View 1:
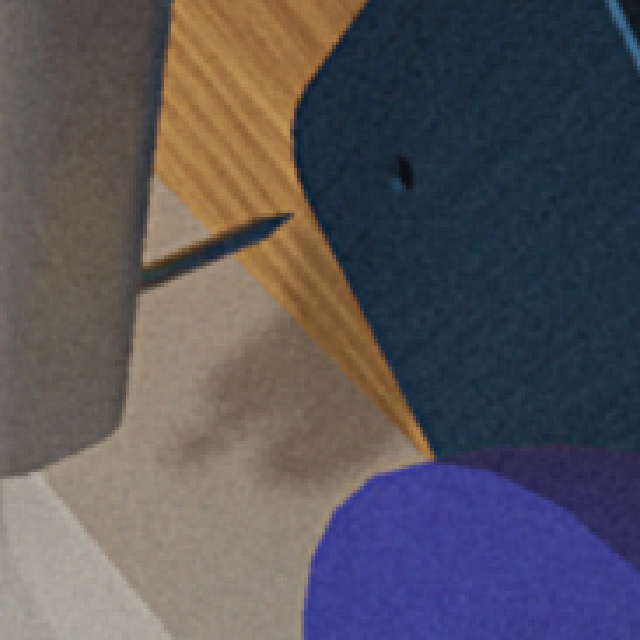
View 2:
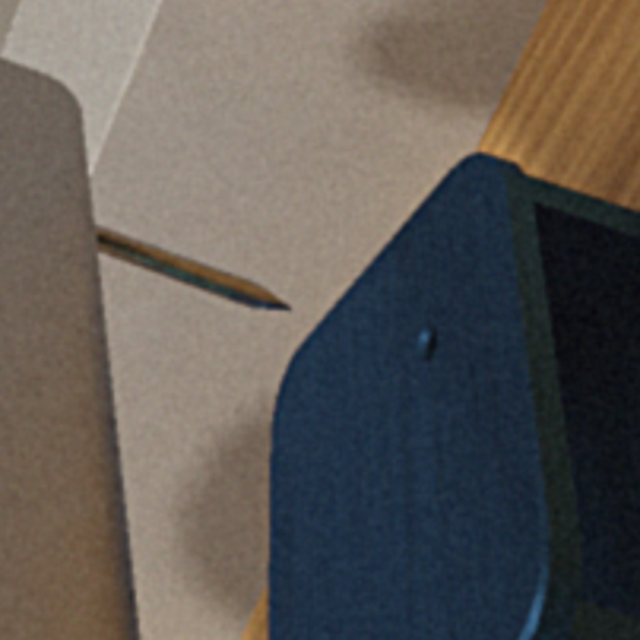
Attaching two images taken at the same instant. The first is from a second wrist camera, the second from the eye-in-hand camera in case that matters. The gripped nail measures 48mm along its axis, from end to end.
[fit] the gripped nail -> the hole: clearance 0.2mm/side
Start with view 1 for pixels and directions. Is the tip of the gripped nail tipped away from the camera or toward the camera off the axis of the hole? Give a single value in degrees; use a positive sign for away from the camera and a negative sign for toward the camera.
-1
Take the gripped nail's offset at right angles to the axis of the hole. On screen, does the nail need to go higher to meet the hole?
No
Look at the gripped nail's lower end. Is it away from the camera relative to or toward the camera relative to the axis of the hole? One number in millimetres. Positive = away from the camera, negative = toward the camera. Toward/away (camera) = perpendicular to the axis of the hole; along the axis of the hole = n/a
-1.4
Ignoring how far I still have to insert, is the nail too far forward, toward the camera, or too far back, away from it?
It's too far forward.
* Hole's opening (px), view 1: (402, 176)
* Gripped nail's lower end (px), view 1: (292, 214)
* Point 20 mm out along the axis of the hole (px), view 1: (222, 260)
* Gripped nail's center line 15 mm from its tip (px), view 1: (150, 276)
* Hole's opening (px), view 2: (427, 343)
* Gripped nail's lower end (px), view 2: (291, 309)
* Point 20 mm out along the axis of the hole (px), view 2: (209, 270)
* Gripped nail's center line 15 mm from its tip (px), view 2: (127, 249)
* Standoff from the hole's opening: 12.8 mm
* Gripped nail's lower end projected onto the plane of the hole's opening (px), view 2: (432, 356)
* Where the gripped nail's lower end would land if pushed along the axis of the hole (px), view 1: (407, 160)
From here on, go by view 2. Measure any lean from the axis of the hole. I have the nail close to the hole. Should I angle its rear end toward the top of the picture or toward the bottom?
Bottom
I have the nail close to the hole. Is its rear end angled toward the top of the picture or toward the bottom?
Top
